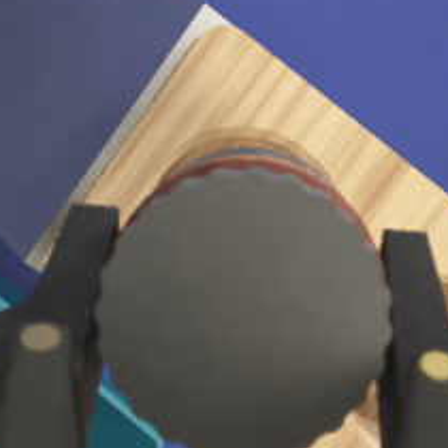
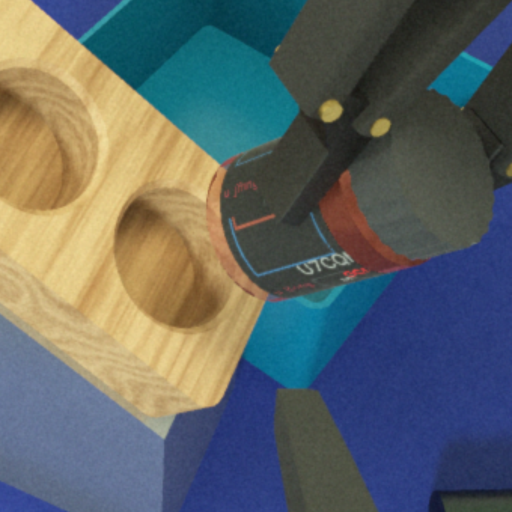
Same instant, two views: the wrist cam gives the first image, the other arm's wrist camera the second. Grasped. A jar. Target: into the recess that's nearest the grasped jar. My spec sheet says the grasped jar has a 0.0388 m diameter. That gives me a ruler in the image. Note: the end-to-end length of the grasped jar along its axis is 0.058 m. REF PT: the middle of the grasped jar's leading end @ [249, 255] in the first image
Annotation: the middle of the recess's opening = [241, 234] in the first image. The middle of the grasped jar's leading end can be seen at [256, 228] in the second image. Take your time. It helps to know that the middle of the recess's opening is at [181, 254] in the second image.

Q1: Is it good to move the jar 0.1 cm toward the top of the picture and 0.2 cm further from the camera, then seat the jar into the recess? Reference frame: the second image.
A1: Not yet. That move goes the wrong way. Tilt the jar's rear end 2 deg toward the top of the picture and 7 deg nearer to the camera, pivoting on its leading end. Shift the jar 0.1 cm toward the top of the picture and 0.2 cm nearer to the camera. Then slide it straight in.
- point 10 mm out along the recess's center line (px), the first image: [247, 240]
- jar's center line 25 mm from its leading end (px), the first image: [248, 278]
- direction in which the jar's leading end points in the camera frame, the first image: [-0.07, -0.25, 0.97]
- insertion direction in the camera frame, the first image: [-0.19, -0.25, 0.95]
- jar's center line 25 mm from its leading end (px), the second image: [330, 204]
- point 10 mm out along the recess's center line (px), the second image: [202, 246]
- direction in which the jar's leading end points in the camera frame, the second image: [-0.64, 0.28, 0.72]
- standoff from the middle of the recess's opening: 3.1 cm
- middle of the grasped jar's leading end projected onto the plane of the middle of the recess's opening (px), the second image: [187, 255]
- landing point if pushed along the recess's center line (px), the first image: [232, 233]
